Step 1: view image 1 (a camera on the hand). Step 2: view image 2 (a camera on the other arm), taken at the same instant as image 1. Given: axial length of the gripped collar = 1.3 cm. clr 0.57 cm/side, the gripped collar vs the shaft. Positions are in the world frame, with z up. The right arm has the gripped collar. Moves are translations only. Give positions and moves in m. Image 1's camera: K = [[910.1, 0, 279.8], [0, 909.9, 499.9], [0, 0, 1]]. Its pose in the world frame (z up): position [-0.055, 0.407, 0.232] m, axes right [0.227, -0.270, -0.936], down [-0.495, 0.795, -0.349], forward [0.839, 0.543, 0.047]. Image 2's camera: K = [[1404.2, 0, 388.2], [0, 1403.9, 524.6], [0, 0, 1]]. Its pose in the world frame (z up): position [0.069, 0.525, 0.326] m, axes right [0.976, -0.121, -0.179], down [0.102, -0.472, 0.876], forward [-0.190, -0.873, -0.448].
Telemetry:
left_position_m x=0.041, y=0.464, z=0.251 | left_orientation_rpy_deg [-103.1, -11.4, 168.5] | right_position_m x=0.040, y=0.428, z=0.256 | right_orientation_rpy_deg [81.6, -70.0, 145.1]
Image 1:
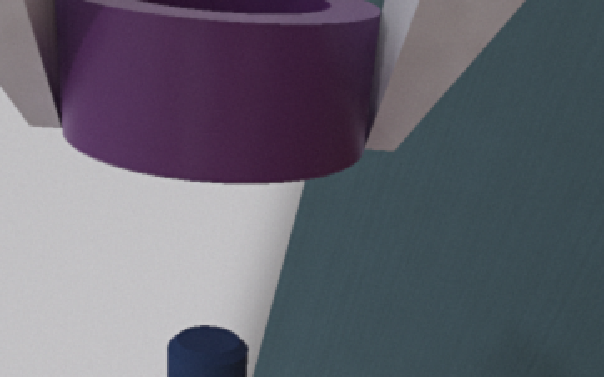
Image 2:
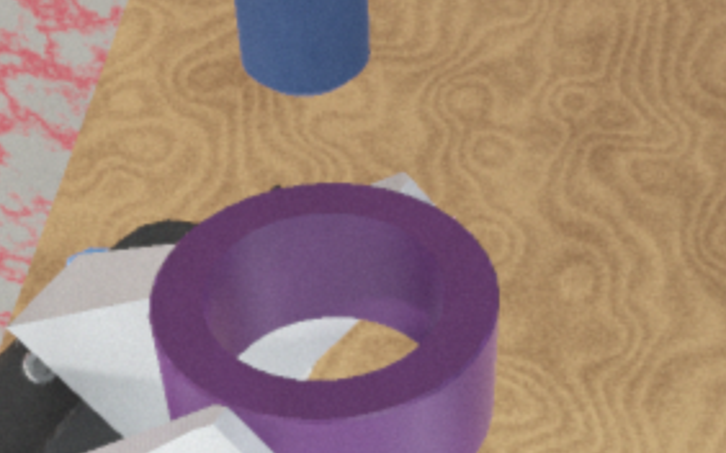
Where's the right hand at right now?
x=0.040, y=0.428, z=0.256

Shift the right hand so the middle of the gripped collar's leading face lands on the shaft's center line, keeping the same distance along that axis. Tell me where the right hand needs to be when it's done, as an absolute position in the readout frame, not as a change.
x=0.040, y=0.428, z=0.256
